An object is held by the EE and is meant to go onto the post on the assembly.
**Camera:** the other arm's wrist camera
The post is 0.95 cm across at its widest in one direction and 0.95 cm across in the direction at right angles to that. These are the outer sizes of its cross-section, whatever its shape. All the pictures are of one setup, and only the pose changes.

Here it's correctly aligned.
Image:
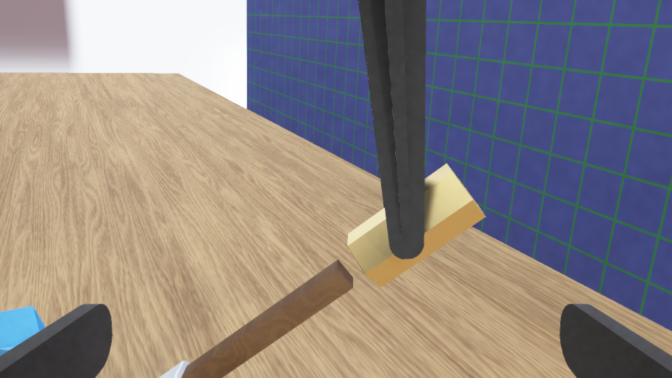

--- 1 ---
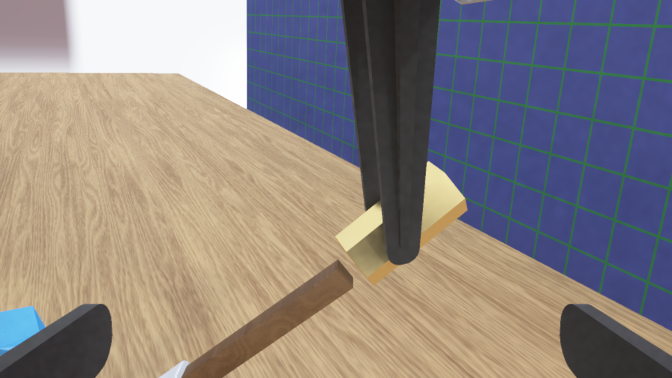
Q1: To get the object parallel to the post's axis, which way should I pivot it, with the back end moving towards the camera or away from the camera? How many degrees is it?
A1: 13° towards
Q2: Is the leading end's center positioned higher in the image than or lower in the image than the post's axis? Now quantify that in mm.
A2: 1.7 mm higher
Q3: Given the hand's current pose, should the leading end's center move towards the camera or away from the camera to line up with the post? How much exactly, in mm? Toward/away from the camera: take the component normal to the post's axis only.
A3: 0.6 mm towards
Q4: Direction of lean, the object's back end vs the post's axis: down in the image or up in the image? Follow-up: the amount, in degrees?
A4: 4° up
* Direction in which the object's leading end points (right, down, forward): [-0.78, 0.63, -0.02]

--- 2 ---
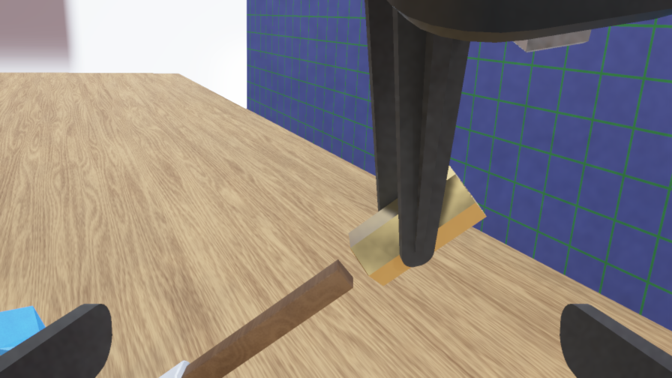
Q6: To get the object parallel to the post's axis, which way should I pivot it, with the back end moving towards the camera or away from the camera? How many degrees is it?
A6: 0°
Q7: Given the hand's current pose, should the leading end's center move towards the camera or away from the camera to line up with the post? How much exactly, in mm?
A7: 1.4 mm towards
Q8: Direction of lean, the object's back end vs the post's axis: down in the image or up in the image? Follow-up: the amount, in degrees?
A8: 0°
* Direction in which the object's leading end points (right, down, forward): [-0.79, 0.58, 0.20]

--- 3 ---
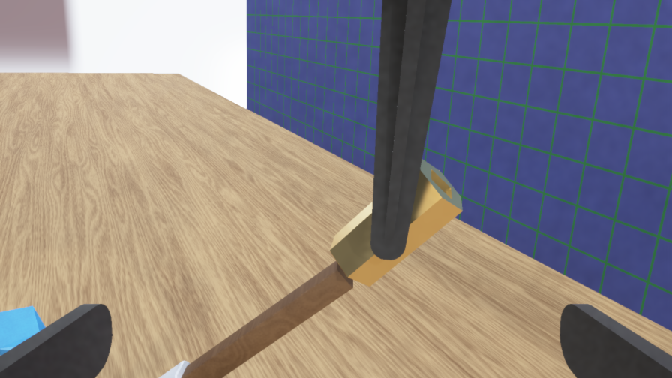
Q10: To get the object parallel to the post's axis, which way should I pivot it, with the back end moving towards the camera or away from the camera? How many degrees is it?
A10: 12° away
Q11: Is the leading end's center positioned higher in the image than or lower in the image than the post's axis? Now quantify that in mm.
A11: 2.5 mm higher
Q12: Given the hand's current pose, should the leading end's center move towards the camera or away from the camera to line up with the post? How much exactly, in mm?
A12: 1.2 mm towards
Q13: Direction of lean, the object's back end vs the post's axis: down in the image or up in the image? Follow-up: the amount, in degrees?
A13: 5° up
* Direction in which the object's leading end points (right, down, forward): [-0.67, 0.63, 0.39]

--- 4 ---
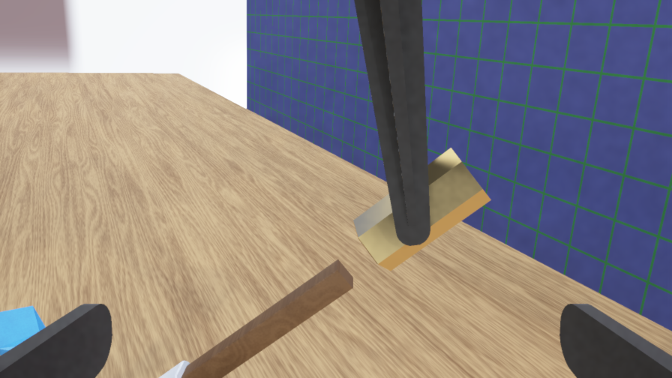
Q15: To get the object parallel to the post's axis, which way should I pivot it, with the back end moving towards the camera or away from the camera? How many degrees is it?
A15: 0°
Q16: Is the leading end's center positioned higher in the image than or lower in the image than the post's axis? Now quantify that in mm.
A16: 2.8 mm higher
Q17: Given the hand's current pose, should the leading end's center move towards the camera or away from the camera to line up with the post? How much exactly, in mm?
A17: 3.4 mm towards
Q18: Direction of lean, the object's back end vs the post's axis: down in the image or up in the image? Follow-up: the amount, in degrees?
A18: 1° up
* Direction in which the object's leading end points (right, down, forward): [-0.78, 0.59, 0.21]

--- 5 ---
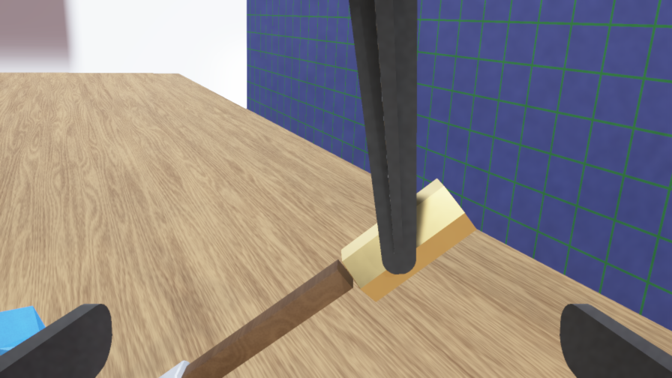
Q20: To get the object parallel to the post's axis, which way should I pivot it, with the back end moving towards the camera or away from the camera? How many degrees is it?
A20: 4° towards
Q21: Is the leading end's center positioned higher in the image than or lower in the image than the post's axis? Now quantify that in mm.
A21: 3.3 mm lower
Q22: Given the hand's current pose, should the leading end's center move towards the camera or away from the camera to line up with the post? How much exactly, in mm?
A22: 1.0 mm towards
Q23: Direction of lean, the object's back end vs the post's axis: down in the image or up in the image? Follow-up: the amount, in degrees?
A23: 2° up
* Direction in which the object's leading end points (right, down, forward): [-0.79, 0.60, 0.13]

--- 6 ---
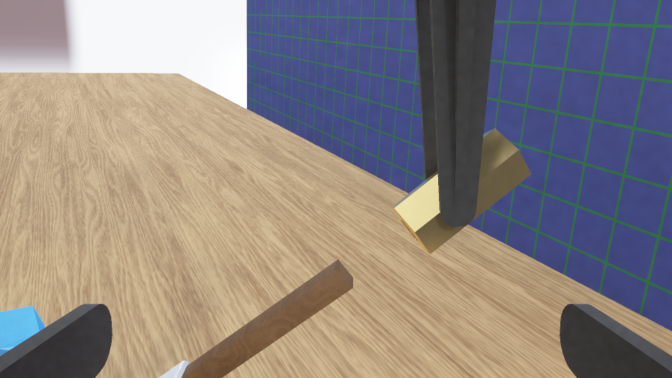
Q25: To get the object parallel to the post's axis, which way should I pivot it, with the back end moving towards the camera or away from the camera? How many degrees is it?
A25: 12° towards
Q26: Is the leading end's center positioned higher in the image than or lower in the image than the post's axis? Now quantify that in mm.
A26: 0.5 mm lower
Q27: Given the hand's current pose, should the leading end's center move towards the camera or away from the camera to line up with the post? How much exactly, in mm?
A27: 1.9 mm away
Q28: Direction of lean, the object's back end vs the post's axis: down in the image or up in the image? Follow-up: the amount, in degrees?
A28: 4° up
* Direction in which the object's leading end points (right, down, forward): [-0.78, 0.62, 0.00]

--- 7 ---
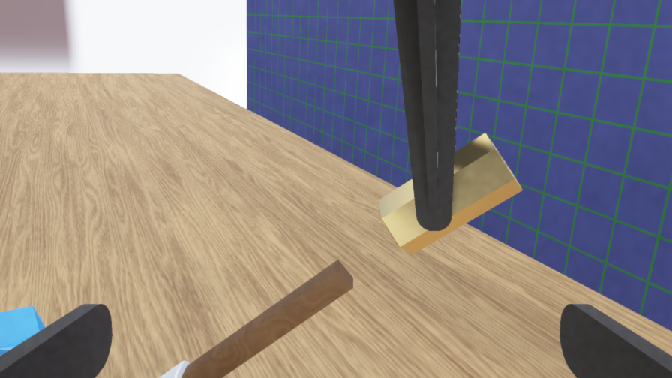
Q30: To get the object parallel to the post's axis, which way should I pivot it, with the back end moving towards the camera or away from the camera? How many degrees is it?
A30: 5° away
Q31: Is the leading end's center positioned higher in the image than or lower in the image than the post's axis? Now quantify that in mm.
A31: 3.4 mm higher
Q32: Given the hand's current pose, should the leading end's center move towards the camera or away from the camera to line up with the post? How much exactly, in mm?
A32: 1.7 mm towards
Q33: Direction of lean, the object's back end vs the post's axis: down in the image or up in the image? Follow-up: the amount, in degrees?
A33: 4° down
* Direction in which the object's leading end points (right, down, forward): [-0.80, 0.52, 0.29]
